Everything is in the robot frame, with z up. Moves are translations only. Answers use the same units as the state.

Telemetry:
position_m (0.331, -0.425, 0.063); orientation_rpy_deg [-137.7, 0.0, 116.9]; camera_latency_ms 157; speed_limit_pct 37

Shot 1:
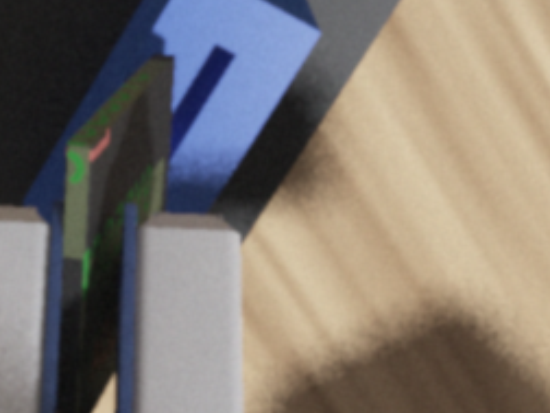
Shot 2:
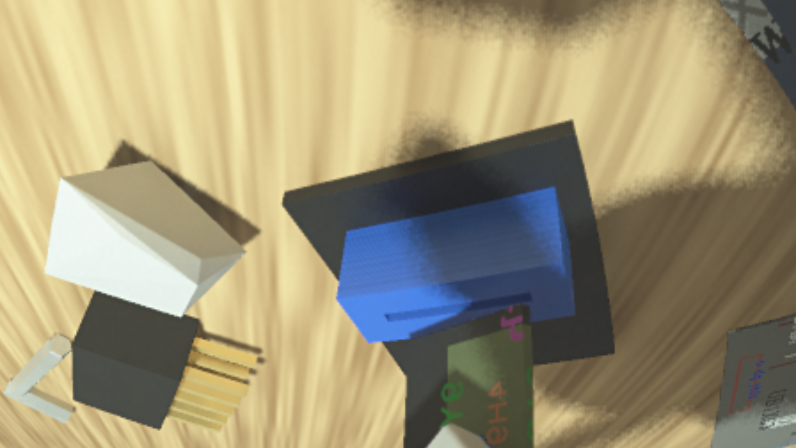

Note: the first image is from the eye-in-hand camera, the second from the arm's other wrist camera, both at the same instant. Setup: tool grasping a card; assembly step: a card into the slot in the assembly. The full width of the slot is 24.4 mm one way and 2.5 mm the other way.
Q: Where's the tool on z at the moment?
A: 0.063 m
